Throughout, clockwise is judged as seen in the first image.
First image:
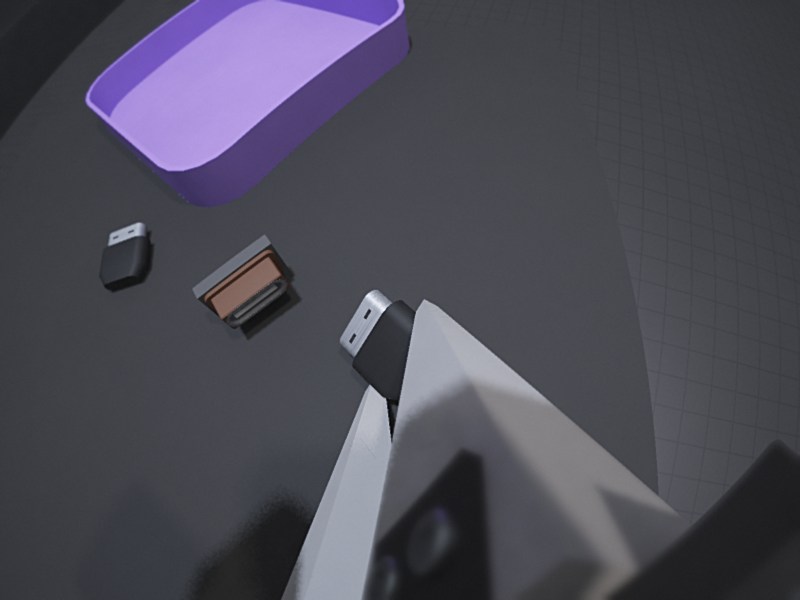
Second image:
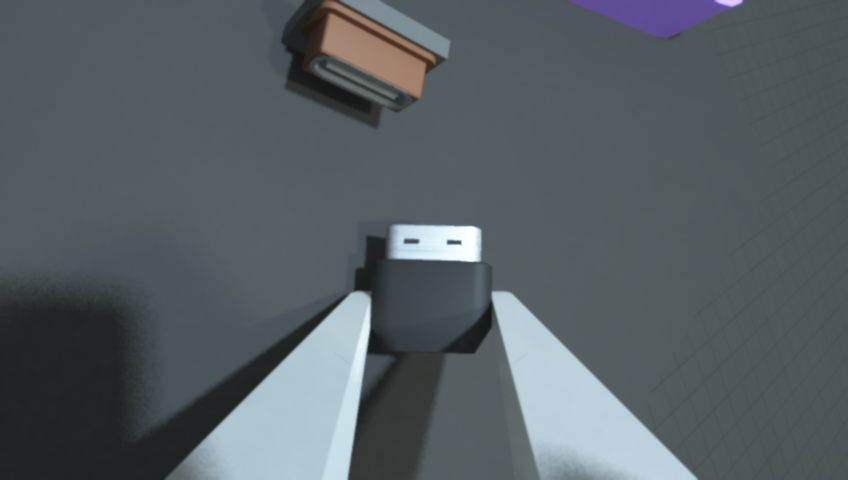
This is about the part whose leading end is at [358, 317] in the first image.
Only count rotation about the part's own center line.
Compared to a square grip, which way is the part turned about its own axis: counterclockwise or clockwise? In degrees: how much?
1 deg counterclockwise
